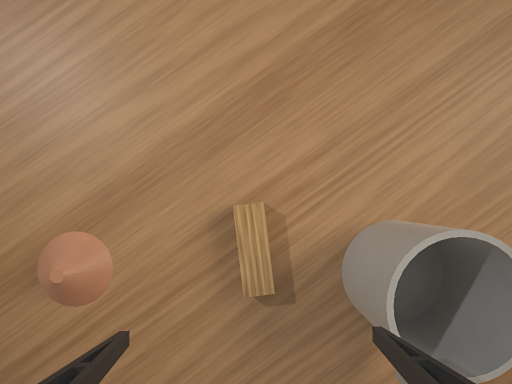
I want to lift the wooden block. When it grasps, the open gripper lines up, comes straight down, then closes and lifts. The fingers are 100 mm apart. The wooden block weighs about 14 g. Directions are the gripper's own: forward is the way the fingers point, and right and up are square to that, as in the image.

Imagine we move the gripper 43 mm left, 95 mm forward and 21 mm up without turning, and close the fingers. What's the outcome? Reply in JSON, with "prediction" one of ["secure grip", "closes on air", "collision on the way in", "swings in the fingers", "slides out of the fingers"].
{"prediction": "collision on the way in"}

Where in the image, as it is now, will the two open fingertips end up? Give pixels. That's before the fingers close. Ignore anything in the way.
[116, 252] and [261, 250]

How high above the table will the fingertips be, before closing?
10 mm
